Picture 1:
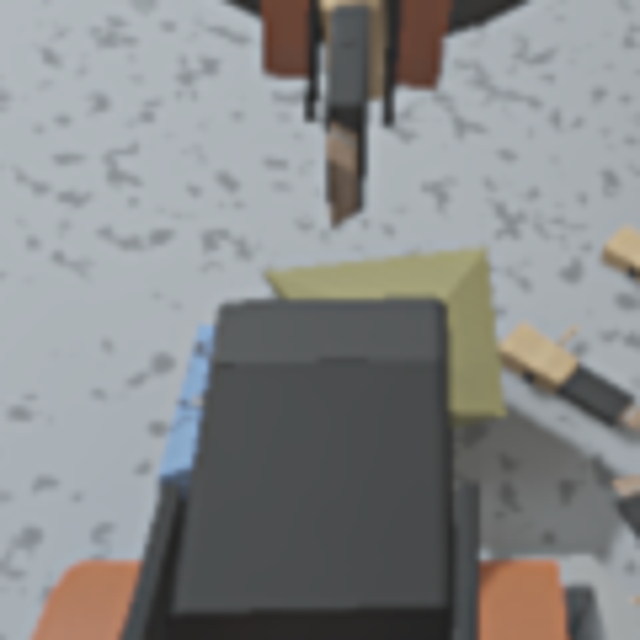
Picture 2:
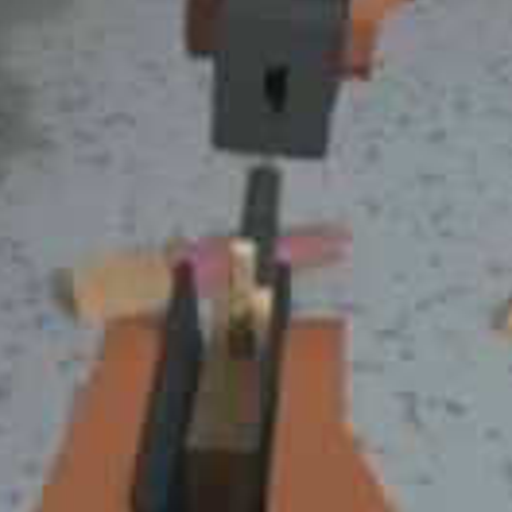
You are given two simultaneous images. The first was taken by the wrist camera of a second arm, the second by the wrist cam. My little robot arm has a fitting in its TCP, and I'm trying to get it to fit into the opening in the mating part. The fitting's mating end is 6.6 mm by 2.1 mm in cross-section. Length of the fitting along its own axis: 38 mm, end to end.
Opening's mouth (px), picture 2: (273, 91)
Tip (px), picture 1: (342, 195)
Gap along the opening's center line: 20.5 mm
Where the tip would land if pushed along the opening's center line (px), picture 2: (280, 72)
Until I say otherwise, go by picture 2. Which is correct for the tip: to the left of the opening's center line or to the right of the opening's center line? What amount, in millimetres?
0.5 mm right
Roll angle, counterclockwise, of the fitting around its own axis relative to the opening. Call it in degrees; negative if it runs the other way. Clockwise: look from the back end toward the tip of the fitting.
2
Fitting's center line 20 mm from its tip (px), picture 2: (249, 320)
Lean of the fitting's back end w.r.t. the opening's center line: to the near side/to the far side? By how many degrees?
0°
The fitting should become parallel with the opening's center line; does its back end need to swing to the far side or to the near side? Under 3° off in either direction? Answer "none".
none
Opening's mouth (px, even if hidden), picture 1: (341, 409)
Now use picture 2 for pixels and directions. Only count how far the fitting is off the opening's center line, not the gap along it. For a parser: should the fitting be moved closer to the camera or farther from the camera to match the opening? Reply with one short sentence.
It should be moved farther from the camera.
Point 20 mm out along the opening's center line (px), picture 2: (260, 196)
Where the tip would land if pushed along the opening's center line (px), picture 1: (329, 378)
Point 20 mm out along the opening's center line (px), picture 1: (351, 228)
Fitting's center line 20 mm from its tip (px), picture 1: (351, 60)
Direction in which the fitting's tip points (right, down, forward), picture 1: [0.03, 0.67, -0.74]
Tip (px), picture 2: (267, 178)
